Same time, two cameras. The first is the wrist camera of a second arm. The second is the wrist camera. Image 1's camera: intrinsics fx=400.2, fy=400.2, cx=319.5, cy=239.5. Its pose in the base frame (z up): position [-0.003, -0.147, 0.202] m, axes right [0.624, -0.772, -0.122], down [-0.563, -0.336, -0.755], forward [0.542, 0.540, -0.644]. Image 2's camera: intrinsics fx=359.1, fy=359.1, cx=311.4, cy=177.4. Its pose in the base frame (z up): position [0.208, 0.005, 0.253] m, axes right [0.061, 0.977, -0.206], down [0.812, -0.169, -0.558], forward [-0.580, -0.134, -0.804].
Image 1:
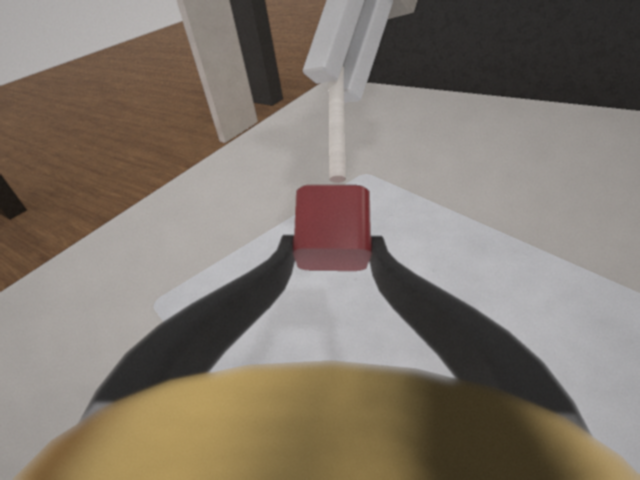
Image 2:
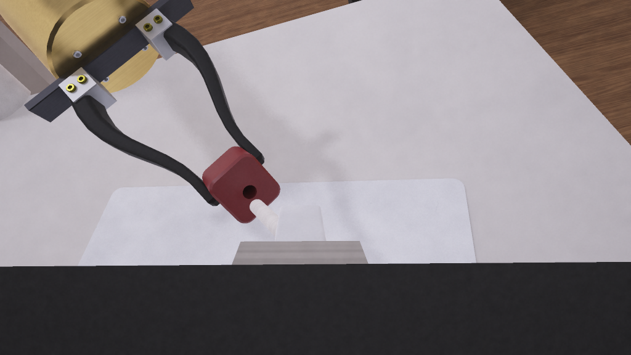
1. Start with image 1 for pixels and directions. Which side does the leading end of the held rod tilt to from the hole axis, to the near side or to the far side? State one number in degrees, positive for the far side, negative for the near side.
0.7
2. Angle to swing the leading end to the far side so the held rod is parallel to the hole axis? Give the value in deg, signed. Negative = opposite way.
-0.7
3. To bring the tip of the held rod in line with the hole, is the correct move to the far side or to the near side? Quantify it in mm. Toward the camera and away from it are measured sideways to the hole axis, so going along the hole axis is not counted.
Near side, 3 mm
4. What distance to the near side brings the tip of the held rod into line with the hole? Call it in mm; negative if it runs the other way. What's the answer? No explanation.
3
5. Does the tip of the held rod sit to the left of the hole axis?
No
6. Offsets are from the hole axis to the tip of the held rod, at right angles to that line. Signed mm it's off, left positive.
-2 mm
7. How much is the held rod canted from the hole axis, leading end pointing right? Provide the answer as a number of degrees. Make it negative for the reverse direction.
1.1
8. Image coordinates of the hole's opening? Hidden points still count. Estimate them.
(331, 202)
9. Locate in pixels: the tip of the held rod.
(337, 179)
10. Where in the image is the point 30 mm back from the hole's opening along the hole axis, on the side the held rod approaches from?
(332, 141)
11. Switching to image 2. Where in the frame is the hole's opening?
(249, 192)
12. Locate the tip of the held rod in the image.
(256, 206)
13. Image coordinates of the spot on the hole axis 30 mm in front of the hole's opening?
(266, 209)
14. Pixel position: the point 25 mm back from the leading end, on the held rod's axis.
(272, 222)
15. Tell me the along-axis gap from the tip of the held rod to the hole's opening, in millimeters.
13 mm
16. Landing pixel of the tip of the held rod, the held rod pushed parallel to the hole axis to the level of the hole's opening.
(250, 199)
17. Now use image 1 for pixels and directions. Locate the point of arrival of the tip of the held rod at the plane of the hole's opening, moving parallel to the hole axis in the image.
(337, 205)
